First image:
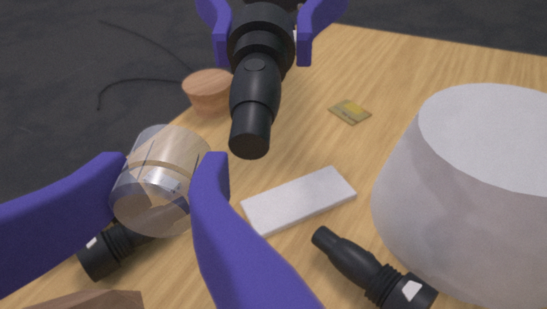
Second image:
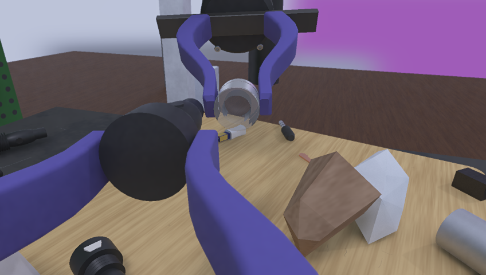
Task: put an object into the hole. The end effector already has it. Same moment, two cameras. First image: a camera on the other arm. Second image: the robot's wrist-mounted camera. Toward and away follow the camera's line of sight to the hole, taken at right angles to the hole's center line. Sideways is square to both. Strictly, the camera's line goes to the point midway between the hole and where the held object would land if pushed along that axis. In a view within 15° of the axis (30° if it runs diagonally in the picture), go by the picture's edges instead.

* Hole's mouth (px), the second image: [236, 109]
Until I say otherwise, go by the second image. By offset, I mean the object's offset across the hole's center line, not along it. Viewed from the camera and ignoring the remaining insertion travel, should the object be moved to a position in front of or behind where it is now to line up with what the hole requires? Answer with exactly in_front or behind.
in_front
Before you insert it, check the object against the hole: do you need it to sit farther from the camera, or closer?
Closer
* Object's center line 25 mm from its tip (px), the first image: [255, 95]
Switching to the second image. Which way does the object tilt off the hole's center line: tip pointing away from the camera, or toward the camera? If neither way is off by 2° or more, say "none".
Away
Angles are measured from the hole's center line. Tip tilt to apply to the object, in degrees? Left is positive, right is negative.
+1.9°
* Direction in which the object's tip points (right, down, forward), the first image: [-0.05, 0.75, -0.66]
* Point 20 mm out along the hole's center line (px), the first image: [189, 112]
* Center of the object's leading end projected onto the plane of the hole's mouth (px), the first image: [247, 152]
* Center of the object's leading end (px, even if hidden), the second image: [191, 110]
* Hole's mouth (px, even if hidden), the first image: [175, 152]
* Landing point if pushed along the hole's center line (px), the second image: [192, 109]
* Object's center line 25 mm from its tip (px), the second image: [179, 123]
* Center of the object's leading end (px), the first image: [248, 147]
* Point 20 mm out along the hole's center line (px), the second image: [233, 122]
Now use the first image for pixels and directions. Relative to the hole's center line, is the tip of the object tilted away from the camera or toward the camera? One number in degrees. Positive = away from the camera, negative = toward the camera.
3.8
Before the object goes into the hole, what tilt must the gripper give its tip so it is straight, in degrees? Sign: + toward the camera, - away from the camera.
+3.8°
